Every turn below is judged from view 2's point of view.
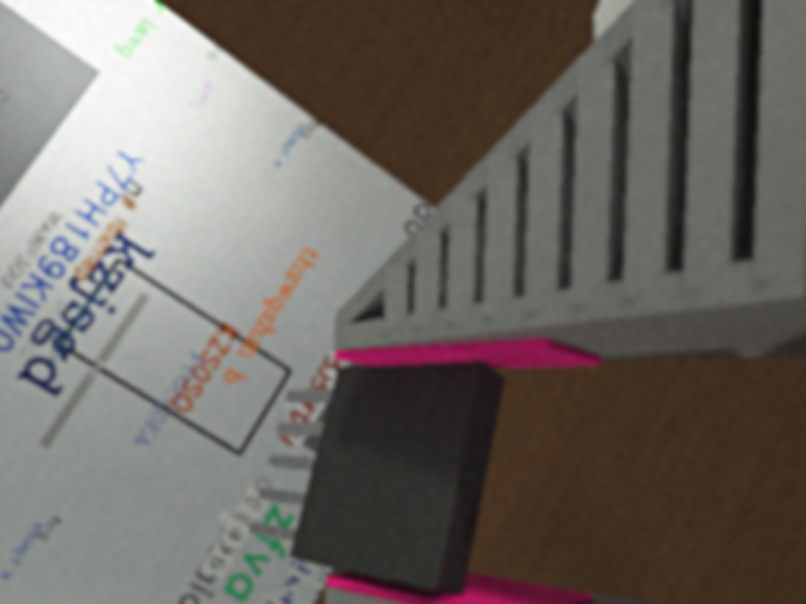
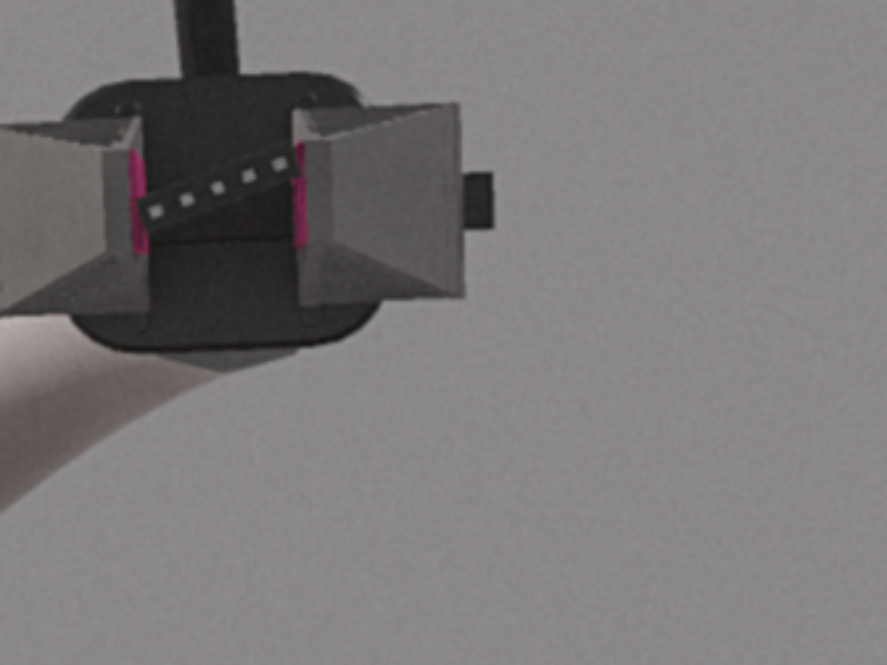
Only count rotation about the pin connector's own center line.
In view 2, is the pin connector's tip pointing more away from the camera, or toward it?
toward

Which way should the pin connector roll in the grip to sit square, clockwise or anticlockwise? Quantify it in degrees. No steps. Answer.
18 degrees clockwise
